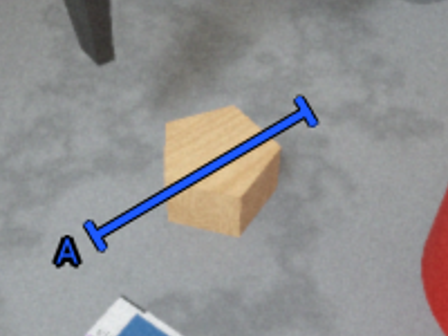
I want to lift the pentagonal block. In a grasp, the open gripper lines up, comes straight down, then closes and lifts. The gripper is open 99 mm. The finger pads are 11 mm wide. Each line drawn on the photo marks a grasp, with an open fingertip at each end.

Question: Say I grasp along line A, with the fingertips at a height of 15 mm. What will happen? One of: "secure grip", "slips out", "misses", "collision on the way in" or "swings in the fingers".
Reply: secure grip
